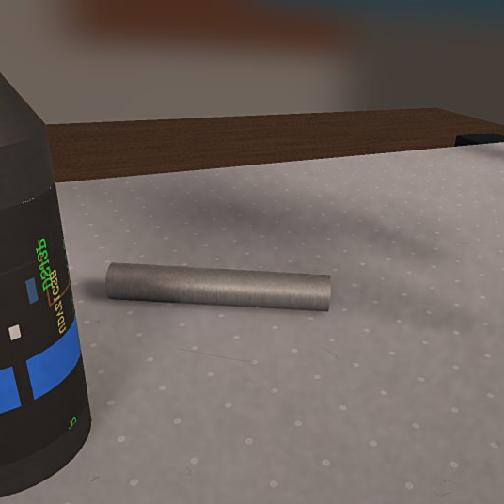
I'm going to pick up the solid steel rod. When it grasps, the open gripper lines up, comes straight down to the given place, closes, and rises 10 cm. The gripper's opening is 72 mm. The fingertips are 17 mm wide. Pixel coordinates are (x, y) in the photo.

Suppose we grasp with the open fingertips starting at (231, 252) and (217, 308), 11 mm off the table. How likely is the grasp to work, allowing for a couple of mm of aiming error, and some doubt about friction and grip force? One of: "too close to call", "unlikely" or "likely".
likely
